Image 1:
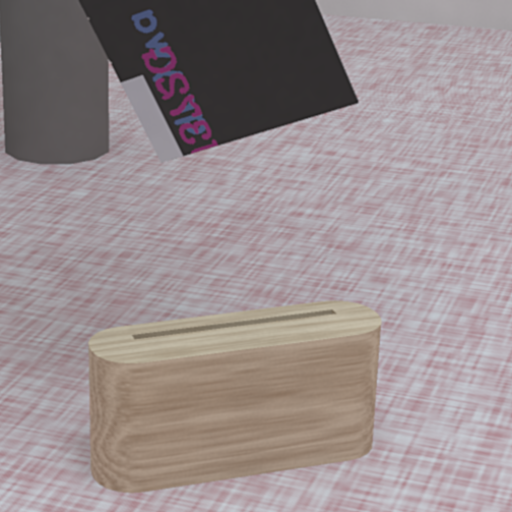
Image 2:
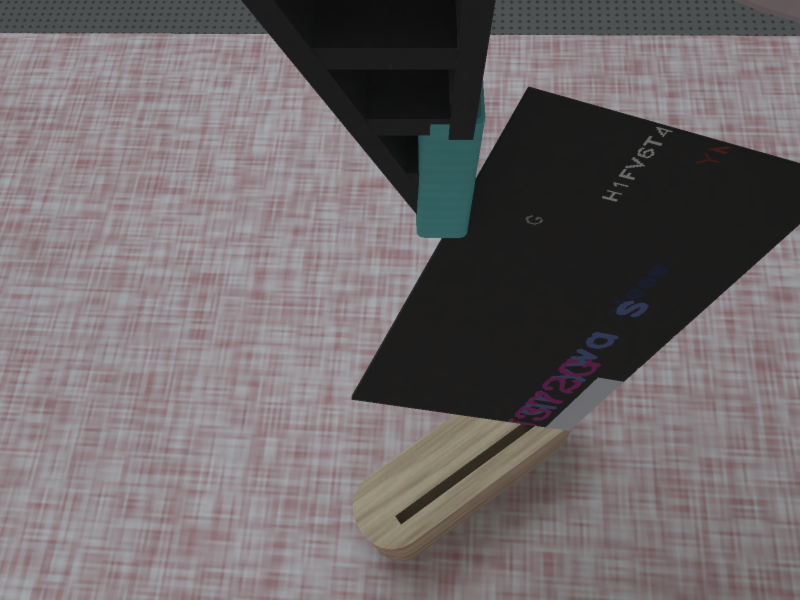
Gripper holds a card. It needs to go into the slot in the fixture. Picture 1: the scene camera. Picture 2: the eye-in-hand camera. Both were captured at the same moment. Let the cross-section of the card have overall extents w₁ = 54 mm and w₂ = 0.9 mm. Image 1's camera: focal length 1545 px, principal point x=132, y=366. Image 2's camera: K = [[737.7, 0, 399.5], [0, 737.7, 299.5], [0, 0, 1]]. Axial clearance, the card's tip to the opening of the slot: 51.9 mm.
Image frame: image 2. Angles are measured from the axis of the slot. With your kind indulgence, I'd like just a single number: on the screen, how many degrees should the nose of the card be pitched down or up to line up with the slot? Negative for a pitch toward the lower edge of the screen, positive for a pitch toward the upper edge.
+12°
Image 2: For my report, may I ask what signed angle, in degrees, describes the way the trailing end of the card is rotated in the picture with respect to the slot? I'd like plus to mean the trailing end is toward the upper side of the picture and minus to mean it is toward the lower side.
+12°
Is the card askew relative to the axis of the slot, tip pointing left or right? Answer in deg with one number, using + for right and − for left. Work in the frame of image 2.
-22
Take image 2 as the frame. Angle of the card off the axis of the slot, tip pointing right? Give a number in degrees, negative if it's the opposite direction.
-22
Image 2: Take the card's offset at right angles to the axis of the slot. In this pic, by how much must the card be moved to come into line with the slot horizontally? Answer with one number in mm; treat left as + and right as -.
-4 mm
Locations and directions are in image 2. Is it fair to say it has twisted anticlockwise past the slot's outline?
No
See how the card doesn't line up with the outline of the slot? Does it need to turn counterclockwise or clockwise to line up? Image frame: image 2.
counterclockwise
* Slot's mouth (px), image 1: x=235, y=324
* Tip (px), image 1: x=257, y=133
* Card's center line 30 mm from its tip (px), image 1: x=207, y=27
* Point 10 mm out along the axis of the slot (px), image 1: x=236, y=288
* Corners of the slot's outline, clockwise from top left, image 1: x=131, y=334, x=332, y=309, x=336, y=313, x=134, y=339
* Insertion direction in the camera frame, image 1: [0.00, 0.90, 0.43]
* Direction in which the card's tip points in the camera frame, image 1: [0.43, 0.77, 0.46]
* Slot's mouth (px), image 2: x=476, y=462
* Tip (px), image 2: x=464, y=414
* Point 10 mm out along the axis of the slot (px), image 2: x=477, y=455
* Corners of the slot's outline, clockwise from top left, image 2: x=395, y=516, x=547, y=404, x=554, y=412, x=400, y=524
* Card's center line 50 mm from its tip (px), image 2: x=573, y=285
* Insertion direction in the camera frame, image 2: [0.07, 0.41, 0.91]
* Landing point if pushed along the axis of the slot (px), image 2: x=462, y=462
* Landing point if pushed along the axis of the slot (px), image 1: x=250, y=326
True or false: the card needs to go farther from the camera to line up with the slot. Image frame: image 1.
True
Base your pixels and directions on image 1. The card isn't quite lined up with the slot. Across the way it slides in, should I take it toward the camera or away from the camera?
away
